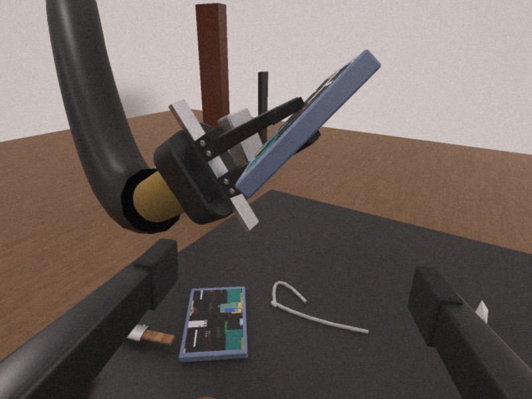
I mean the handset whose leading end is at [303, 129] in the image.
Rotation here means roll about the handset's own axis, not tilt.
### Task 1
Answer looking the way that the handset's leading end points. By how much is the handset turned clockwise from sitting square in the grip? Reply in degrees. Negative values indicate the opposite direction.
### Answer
16
